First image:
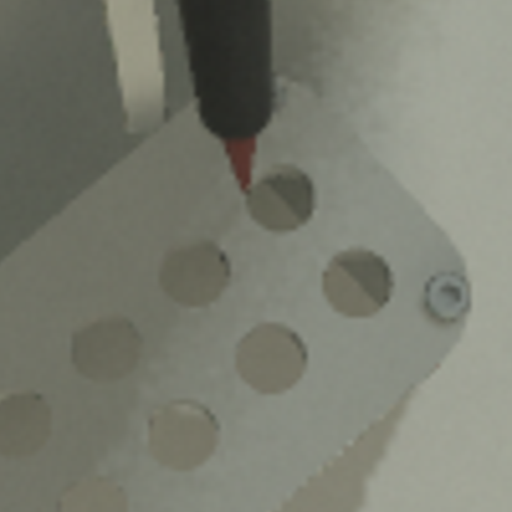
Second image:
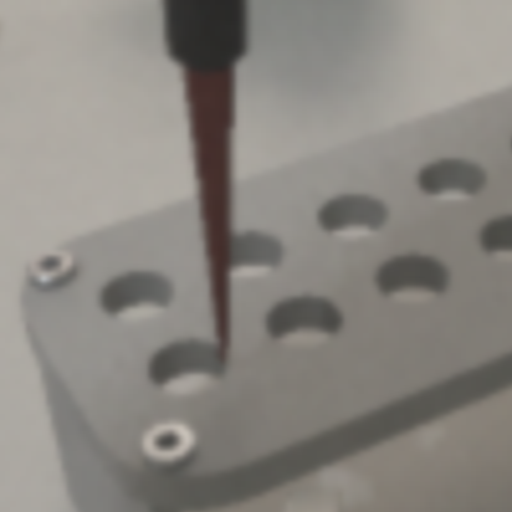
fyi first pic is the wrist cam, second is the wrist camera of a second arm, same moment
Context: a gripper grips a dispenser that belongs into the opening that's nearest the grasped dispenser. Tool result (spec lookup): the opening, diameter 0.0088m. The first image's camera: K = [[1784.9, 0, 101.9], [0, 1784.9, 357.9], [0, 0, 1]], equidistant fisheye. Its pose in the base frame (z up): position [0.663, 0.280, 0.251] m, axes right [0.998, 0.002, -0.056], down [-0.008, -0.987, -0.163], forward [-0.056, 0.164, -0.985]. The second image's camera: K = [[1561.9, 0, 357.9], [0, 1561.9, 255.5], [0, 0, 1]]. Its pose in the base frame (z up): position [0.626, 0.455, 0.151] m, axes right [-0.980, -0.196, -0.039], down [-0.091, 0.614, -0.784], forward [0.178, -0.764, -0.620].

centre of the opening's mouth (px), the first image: [280, 197]
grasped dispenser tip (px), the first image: [244, 189]
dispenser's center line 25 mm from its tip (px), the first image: [239, 137]
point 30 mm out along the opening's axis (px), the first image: [291, 128]
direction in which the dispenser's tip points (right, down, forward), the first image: [0.10, 0.13, 0.99]
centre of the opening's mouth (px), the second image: [187, 365]
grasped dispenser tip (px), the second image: [224, 359]
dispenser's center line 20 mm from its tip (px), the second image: [215, 207]
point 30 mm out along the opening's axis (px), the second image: [154, 136]
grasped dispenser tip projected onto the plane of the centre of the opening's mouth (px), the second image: [225, 373]
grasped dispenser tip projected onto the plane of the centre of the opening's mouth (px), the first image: [244, 193]
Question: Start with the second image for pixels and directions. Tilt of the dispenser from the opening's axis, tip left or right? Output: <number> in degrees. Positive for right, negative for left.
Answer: -3
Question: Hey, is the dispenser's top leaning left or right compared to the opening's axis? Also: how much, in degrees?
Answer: 3 degrees right
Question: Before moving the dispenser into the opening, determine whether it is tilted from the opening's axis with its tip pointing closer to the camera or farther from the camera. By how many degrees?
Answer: 1 degree closer
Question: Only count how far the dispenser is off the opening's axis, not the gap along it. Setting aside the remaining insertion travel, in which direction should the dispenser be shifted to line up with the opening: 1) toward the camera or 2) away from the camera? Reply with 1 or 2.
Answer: 2
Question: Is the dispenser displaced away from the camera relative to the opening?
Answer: No
